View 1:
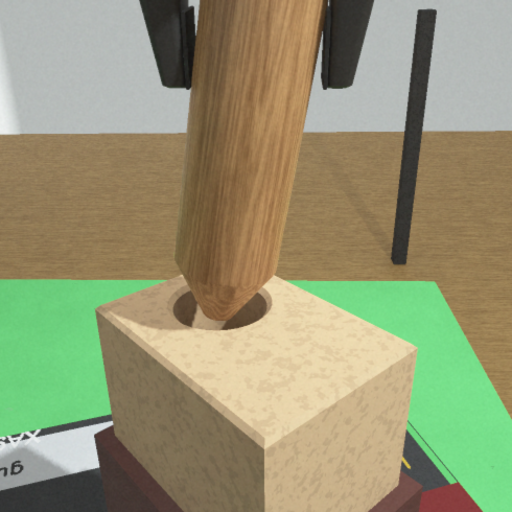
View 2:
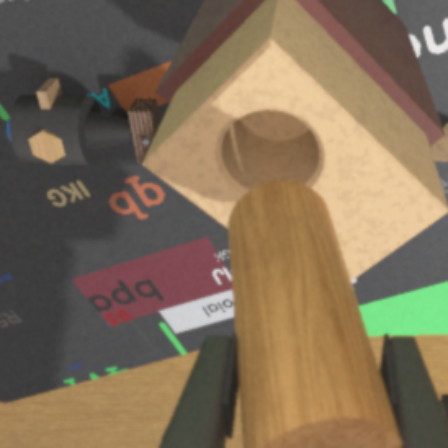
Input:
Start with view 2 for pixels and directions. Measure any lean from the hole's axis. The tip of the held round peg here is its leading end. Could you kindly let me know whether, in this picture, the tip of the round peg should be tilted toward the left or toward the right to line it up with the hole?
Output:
The tip should be tilted toward the right.

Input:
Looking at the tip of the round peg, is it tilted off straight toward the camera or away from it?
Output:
Away

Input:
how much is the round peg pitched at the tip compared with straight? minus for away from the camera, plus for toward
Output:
-2°

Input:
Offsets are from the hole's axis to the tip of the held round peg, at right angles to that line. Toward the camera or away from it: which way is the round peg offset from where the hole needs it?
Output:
Away

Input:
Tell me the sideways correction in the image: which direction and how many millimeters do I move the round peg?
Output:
Left, 2 mm

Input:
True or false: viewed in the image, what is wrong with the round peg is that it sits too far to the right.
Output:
True
